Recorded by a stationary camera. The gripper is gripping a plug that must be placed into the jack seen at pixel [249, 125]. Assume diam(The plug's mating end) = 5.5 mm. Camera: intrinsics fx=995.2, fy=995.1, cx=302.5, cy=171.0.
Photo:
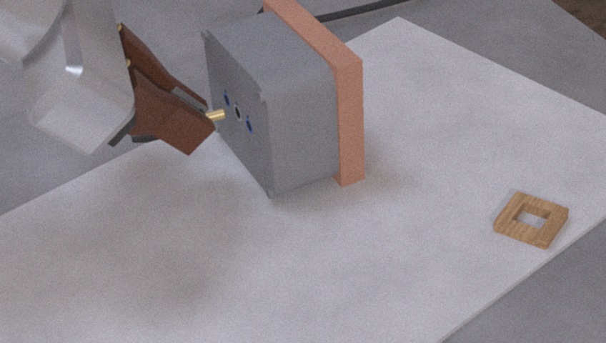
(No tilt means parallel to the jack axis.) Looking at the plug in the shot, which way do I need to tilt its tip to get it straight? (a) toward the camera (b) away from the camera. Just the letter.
b
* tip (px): [225, 113]
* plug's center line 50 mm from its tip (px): [131, 136]
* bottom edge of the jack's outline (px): [250, 131]
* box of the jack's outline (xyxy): [246, 120, 251, 131]
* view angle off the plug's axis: 85.9°
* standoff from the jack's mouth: 10.2 mm
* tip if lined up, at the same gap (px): [231, 131]
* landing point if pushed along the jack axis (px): [242, 107]
